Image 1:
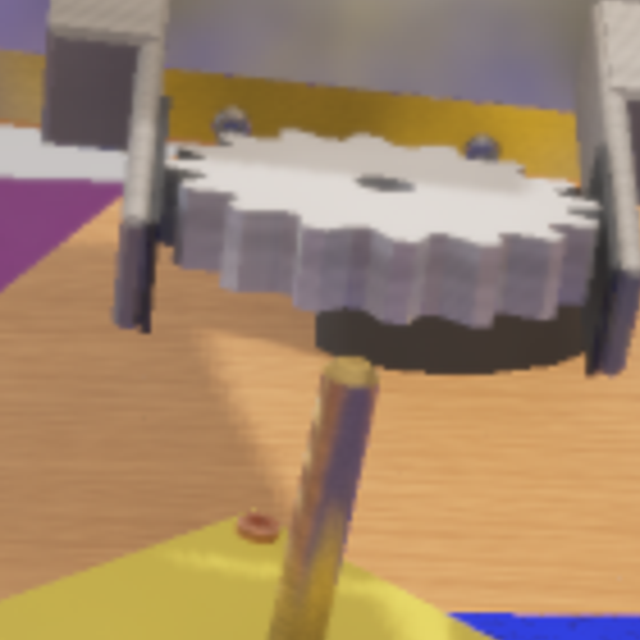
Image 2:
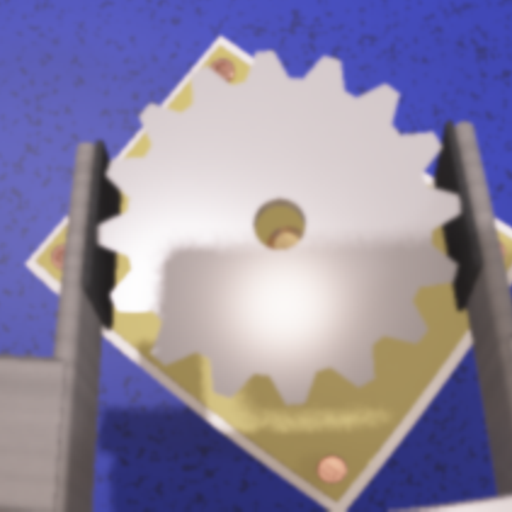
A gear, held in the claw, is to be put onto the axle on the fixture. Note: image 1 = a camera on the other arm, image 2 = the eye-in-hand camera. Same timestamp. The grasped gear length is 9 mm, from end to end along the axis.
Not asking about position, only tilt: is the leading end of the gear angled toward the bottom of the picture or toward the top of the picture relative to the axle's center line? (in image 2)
up
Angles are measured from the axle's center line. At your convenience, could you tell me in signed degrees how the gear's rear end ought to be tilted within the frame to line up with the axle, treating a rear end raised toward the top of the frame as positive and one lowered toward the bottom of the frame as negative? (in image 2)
+6°
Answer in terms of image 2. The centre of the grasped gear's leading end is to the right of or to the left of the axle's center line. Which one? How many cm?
0.01 cm left
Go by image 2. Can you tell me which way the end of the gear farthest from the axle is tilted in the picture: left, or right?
Right
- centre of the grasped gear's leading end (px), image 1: [376, 261]
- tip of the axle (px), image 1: [354, 363]
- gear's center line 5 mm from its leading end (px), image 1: [380, 220]
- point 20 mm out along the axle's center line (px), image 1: [386, 207]
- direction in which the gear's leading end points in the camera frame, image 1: [-0.13, 0.94, 0.31]
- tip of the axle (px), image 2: [287, 245]
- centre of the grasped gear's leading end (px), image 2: [279, 230]
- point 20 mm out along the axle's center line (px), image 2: [276, 221]
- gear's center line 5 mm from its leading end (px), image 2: [279, 227]
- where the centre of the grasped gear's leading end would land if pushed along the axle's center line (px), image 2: [286, 245]
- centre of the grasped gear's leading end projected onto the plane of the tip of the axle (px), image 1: [354, 363]
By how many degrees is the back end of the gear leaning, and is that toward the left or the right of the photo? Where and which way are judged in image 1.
5°, toward the left.
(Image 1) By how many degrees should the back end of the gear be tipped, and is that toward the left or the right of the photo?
5°, toward the right.
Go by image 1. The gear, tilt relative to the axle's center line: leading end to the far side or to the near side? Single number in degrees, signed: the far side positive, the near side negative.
-5
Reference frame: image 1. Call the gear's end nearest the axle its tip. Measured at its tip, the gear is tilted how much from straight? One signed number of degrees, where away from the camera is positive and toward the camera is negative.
-5°
